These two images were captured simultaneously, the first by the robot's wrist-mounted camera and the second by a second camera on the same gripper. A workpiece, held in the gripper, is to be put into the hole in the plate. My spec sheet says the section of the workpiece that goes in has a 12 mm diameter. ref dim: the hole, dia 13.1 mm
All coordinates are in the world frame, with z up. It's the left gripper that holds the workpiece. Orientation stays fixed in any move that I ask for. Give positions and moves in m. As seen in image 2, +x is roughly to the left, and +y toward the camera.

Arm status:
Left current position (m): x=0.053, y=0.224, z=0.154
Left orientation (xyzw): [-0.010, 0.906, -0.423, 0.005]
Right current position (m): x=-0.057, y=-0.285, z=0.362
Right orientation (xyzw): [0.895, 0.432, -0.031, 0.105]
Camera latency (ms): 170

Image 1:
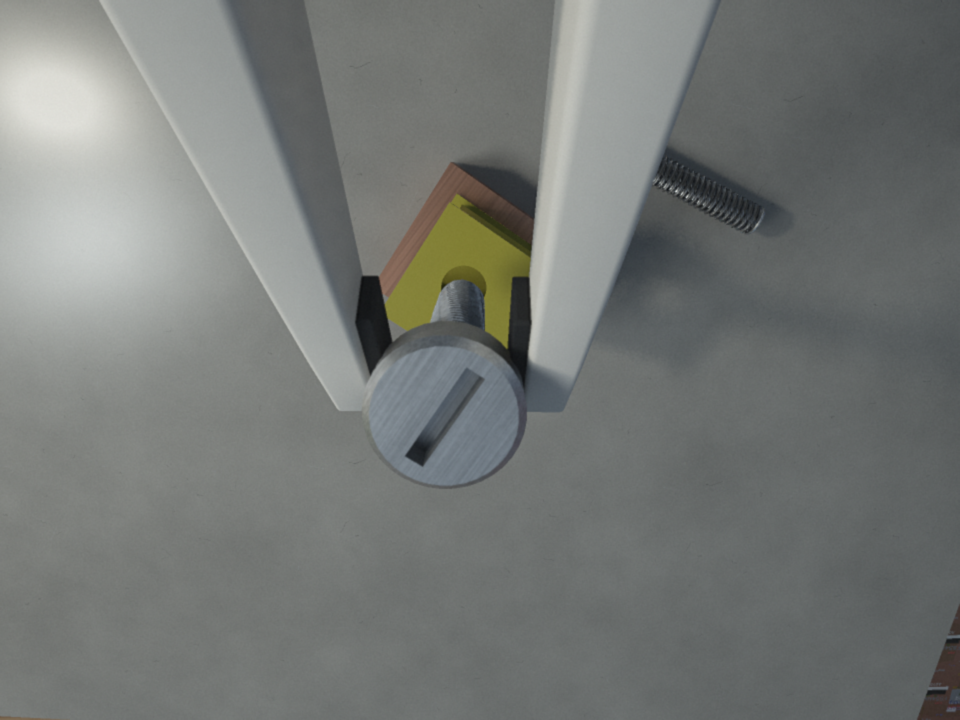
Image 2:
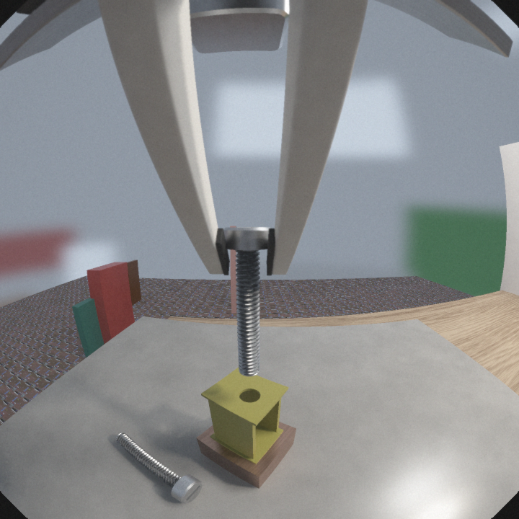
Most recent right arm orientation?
[0.895, 0.432, -0.031, 0.105]
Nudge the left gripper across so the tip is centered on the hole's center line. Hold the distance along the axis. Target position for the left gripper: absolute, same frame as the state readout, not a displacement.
x=0.053, y=0.223, z=0.154
